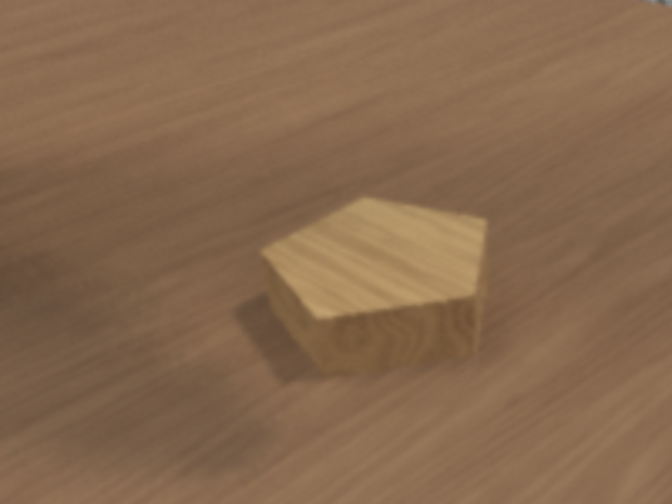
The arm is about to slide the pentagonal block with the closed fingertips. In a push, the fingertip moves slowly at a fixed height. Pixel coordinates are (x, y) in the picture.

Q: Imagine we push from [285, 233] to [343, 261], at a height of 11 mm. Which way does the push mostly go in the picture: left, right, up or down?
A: right

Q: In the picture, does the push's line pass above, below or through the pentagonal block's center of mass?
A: Through it

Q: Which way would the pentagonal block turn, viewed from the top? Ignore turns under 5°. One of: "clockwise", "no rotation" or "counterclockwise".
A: no rotation
